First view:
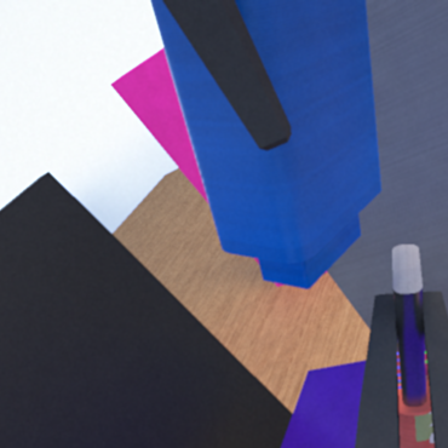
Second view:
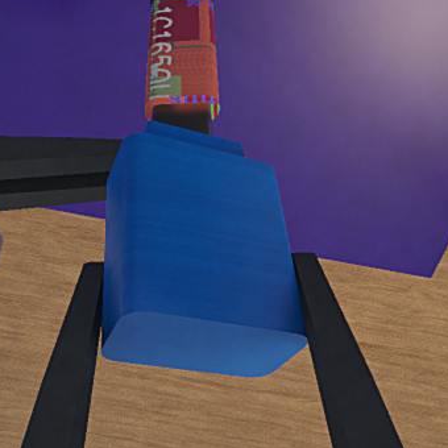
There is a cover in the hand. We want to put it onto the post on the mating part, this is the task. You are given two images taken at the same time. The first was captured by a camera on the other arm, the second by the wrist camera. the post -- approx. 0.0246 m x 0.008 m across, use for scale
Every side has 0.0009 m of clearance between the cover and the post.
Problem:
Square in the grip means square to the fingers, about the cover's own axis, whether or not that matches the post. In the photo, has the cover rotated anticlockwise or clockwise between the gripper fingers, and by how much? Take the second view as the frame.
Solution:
It has rotated 24° clockwise between the fingers.
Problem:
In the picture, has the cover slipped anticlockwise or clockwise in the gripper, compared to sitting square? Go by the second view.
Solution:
clockwise
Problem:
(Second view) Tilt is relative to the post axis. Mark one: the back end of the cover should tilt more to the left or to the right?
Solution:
left
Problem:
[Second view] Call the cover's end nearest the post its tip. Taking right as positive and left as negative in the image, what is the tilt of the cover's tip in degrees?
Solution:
-3°
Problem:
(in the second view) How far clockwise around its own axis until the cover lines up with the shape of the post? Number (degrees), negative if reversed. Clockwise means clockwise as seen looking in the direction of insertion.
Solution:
-24
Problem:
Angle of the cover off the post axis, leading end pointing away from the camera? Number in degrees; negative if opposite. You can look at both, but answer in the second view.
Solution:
0
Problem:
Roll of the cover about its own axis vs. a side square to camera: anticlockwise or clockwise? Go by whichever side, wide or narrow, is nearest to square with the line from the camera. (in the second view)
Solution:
clockwise
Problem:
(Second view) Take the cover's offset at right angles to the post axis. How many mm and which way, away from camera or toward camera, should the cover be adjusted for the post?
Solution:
26.5 mm away from the camera.
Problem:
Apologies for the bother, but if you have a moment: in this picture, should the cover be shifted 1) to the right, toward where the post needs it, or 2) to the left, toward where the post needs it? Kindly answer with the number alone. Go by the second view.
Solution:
2
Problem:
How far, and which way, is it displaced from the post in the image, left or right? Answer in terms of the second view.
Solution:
2.2 mm right
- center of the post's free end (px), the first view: [406, 267]
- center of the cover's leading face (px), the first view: [314, 256]
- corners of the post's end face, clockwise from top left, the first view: [392, 245], [418, 243], [423, 292], [393, 294]
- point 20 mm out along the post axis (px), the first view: [402, 204]
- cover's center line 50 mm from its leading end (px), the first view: [282, 74]
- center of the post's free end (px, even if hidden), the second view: [181, 194]
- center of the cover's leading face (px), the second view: [188, 148]
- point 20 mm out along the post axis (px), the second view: [181, 238]
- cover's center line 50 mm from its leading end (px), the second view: [198, 277]
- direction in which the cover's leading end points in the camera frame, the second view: [-0.02, -0.82, 0.57]
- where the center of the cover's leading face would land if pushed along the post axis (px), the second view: [187, 140]
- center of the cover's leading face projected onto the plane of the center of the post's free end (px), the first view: [316, 266]
